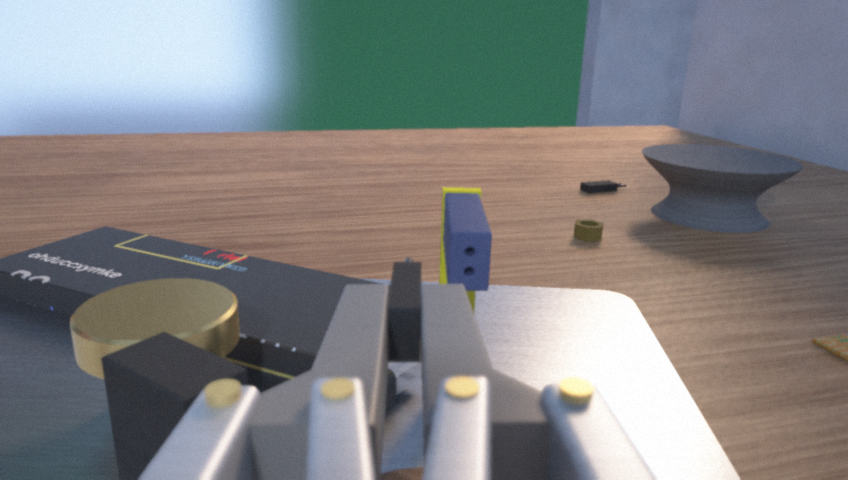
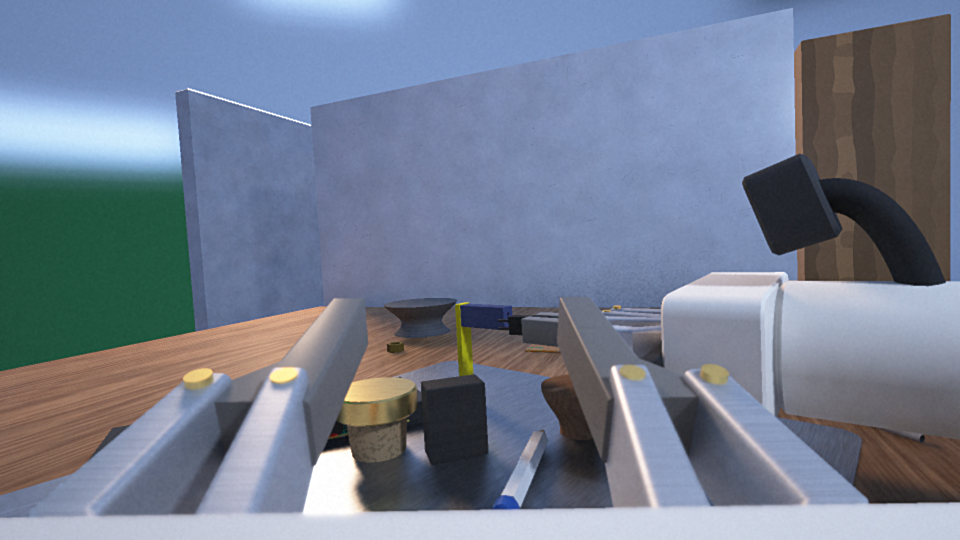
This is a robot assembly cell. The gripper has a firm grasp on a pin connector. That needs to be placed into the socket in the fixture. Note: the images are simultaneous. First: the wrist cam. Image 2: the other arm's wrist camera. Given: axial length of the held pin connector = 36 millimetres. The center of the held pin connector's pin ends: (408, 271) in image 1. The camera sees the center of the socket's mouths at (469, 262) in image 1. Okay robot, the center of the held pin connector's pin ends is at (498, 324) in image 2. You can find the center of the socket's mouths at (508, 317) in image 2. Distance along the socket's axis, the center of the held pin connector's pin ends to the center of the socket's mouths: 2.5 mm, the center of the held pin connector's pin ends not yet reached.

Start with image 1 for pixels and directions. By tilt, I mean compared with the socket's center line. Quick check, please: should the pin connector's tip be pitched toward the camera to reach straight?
Yes
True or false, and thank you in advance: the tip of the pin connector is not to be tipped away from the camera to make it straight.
True
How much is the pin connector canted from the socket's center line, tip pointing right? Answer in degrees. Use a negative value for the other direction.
0
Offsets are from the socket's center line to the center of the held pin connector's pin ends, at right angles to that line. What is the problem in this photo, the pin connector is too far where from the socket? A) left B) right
A
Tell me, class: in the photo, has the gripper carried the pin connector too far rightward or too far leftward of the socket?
It has carried it too far leftward.
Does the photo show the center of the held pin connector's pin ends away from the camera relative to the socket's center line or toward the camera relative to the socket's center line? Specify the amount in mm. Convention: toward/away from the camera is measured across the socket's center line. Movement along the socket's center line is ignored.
0 mm
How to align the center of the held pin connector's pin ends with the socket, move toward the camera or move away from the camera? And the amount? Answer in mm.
0 mm
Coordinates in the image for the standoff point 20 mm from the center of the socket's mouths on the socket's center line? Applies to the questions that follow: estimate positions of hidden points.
(475, 295)
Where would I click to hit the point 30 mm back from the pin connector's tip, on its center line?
(404, 322)
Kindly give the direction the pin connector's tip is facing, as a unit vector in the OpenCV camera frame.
[0.00, -0.29, 0.96]
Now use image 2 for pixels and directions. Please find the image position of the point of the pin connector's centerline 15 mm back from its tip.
(518, 325)
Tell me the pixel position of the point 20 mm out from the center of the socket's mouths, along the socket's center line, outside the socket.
(534, 319)
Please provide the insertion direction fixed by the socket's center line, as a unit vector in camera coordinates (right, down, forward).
[-0.78, 0.01, 0.62]
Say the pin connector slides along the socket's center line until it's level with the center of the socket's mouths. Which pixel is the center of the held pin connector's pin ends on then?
(495, 324)
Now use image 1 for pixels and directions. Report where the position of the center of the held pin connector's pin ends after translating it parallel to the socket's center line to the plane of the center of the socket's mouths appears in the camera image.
(409, 267)
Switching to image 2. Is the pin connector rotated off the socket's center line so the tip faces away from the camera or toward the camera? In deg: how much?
away, 1°
